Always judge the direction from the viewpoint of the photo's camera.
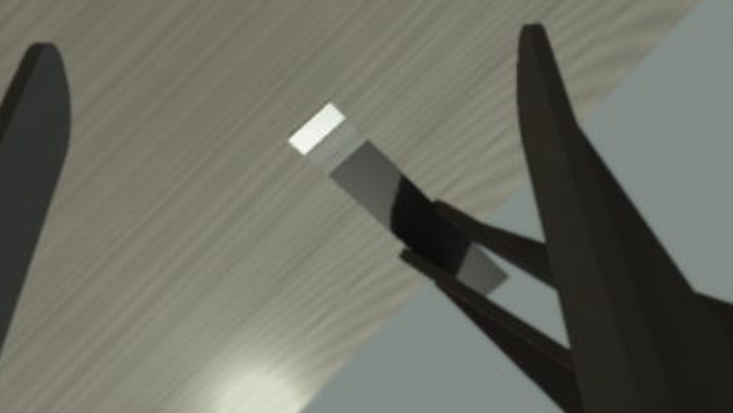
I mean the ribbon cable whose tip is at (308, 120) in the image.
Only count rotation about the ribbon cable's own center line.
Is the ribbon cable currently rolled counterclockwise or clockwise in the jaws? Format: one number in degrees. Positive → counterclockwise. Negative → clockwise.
-18.2
